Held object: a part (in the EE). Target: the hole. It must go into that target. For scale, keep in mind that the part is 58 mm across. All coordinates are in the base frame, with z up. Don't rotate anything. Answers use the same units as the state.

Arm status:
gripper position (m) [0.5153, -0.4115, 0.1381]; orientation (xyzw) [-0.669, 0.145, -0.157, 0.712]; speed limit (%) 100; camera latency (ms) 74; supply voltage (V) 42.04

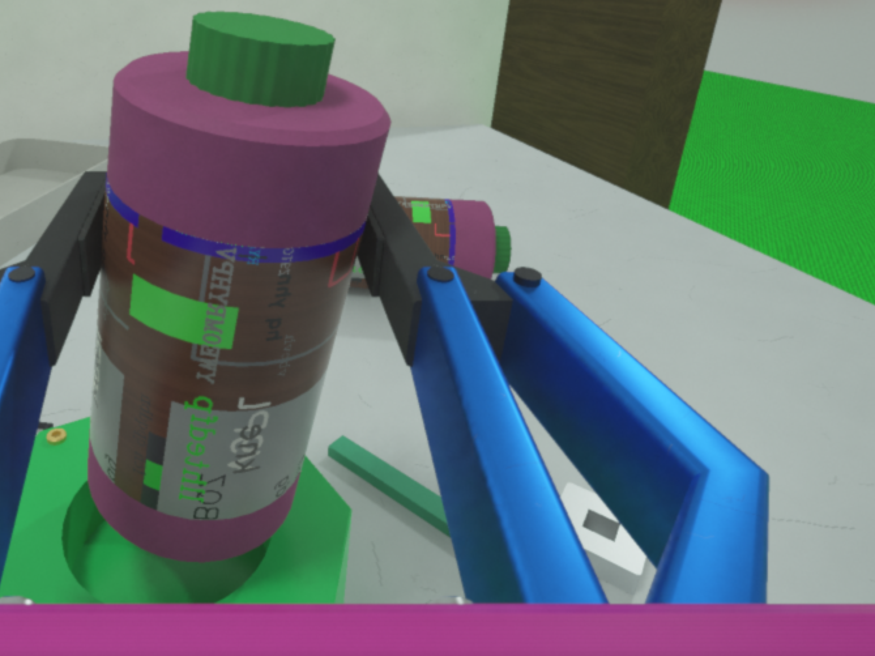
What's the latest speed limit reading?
100%
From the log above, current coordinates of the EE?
[0.5153, -0.4115, 0.1381]
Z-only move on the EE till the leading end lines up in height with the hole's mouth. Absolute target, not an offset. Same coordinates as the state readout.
[0.5153, -0.4115, 0.1223]
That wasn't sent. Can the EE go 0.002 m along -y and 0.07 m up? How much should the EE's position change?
[0.0000, -0.0020, 0.0700]
